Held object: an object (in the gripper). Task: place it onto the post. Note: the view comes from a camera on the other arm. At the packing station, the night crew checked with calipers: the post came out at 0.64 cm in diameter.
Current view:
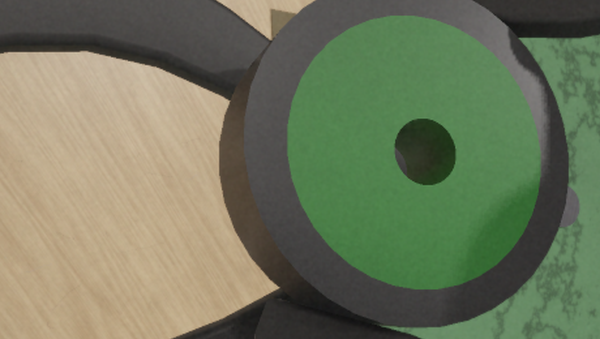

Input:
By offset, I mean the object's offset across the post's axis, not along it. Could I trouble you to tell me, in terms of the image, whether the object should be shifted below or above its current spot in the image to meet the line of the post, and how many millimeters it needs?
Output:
Below, 9.8 mm

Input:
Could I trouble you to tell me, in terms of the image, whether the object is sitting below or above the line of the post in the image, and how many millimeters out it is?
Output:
Above, 9.8 mm

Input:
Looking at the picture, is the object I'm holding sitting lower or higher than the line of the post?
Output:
higher

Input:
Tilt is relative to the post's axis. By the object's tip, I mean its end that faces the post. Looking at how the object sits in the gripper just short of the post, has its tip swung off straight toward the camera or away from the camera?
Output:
Its tip has swung 1.6° away from the camera.

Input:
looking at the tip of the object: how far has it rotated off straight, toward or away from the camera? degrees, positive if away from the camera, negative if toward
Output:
+1.6°

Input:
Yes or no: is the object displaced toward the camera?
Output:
Yes
